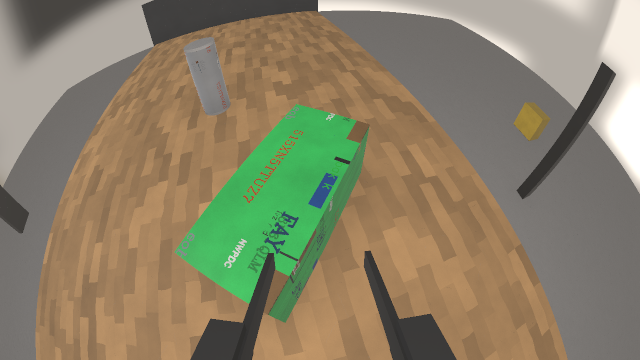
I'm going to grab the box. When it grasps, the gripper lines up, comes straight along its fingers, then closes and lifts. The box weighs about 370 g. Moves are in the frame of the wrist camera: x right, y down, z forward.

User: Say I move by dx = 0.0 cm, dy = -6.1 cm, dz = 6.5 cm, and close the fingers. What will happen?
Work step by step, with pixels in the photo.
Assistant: Open fingertips: (288, 162) and (351, 161)
Their height above the table: 9.4 cm
Way in: clear.
Between the pads: nothing. They close 1.1 cm to the side of it.
Answer: The fingers miss it, and close on air.

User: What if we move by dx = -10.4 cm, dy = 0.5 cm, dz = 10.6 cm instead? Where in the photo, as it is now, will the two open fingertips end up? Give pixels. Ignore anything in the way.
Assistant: (201, 227) and (244, 228)

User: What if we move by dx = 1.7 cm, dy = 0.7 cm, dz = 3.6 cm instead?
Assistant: (307, 253) and (377, 250)
